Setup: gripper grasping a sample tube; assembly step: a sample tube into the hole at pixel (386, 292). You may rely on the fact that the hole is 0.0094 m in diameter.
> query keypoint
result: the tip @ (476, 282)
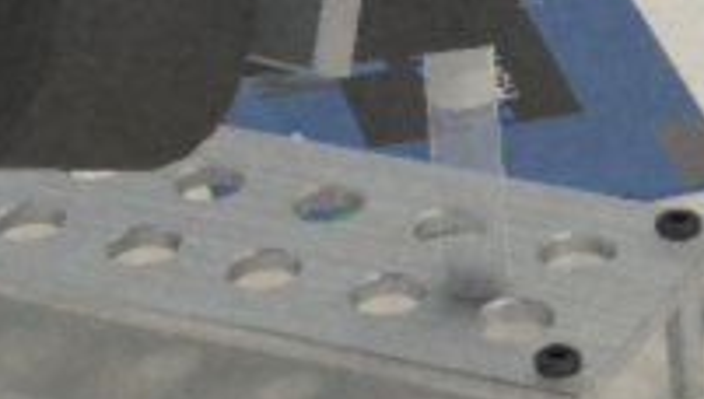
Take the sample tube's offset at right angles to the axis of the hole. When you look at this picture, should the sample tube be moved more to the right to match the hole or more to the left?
left
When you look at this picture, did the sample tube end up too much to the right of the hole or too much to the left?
right
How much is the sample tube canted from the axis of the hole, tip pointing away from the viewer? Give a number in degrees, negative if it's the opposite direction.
0
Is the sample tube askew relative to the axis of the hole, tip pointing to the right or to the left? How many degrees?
0°
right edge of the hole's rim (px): (422, 290)
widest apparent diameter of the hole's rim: 73 px
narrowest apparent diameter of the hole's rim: 37 px
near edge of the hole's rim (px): (387, 311)
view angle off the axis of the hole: 60°
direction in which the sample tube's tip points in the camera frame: [0.13, 0.90, 0.42]
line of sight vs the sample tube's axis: 60°
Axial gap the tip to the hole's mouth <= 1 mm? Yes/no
yes
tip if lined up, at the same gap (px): (386, 291)
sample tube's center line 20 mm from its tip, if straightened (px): (464, 145)
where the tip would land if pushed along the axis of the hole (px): (476, 283)
